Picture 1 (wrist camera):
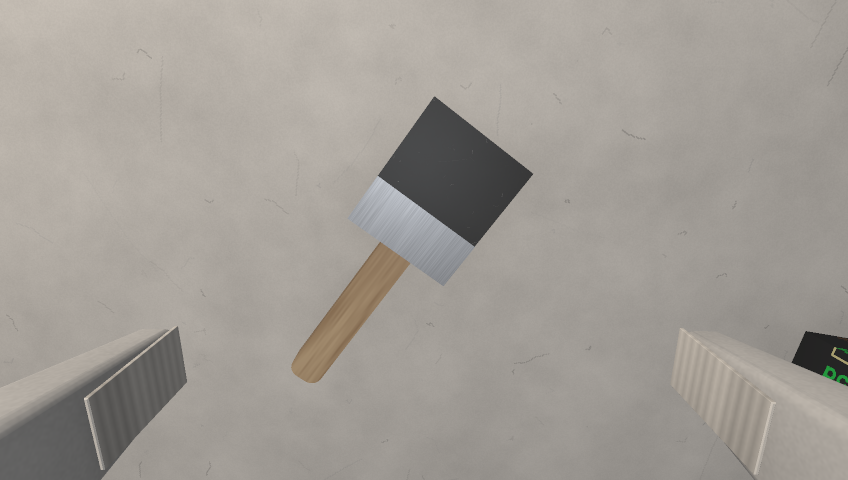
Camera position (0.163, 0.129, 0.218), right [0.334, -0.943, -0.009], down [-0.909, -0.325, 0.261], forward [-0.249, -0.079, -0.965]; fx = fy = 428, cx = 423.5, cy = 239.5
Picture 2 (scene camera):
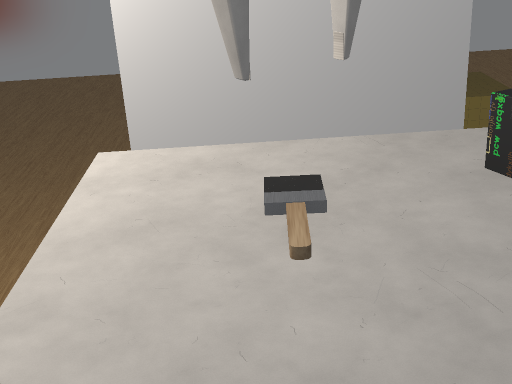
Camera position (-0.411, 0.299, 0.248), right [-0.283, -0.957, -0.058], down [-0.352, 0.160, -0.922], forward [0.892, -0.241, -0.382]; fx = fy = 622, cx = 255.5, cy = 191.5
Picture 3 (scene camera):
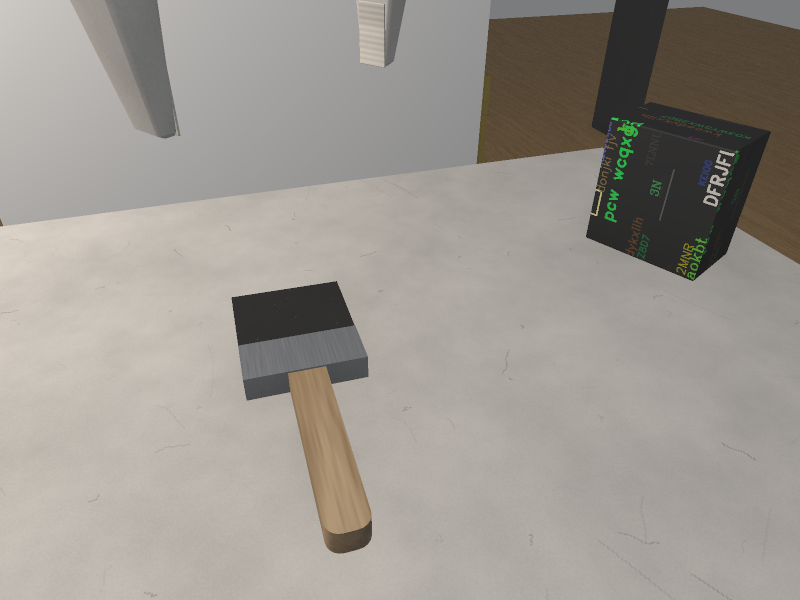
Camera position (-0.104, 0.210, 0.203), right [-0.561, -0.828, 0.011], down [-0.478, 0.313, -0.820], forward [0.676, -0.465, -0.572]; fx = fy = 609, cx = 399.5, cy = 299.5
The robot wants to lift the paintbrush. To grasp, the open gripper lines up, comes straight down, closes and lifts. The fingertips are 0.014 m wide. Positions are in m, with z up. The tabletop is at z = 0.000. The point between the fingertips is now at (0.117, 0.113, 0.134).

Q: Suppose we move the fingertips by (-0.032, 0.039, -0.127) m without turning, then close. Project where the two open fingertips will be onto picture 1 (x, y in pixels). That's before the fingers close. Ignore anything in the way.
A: (233, 256) and (440, 256)

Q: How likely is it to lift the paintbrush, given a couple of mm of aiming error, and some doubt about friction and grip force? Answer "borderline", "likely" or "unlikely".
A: unlikely
